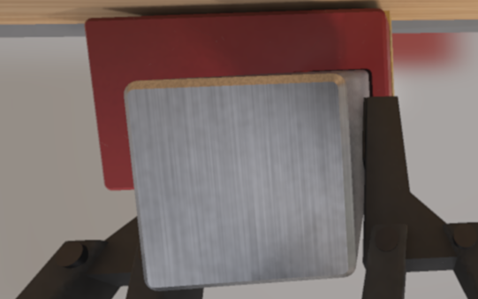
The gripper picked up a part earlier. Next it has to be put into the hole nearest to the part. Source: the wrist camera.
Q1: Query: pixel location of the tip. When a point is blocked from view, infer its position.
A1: (326, 115)
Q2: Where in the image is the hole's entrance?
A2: (333, 110)
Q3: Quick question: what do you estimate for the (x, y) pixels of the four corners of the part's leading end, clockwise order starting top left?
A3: (281, 76), (365, 73), (369, 153), (287, 157)
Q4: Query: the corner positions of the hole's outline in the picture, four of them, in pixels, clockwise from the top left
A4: (289, 71), (371, 68), (375, 148), (295, 151)
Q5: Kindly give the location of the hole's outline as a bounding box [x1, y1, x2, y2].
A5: [289, 68, 375, 151]
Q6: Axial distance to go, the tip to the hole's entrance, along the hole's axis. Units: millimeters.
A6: Unclear from nearly end-on: roughly 4 to 21 mm. A side view would settle it.
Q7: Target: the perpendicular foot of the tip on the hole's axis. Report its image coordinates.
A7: (326, 115)
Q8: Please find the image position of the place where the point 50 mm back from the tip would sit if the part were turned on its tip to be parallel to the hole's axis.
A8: (287, 141)
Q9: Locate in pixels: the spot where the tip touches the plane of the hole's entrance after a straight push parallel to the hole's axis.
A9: (333, 110)
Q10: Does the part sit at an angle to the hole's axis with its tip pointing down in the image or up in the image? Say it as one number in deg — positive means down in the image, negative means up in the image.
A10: 1
